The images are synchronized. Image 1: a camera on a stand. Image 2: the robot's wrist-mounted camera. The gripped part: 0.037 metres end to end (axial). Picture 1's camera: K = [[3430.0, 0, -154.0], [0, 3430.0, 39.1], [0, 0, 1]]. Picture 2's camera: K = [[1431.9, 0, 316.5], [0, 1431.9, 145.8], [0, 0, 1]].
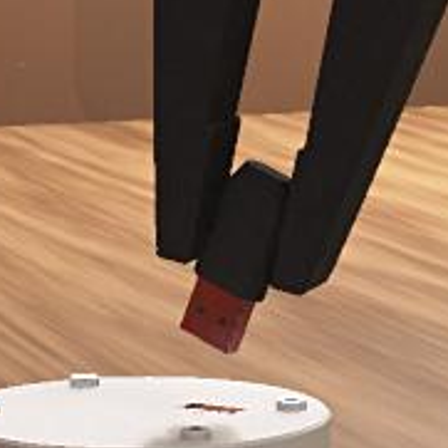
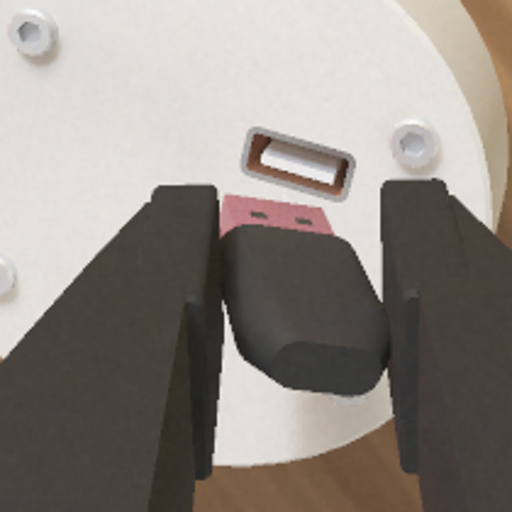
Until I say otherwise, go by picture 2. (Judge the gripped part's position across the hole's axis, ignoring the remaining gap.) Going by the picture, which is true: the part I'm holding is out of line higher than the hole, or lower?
lower

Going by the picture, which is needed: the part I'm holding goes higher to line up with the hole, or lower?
higher

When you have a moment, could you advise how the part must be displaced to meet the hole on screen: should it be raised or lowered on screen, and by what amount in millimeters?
Raised, 2 mm

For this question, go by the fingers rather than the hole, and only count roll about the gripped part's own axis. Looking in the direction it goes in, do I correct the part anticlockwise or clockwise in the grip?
anticlockwise

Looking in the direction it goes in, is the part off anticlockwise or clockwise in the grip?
clockwise

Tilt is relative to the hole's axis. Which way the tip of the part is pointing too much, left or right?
It points too much to the left.

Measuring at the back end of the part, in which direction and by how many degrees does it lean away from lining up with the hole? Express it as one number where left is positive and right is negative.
-22°
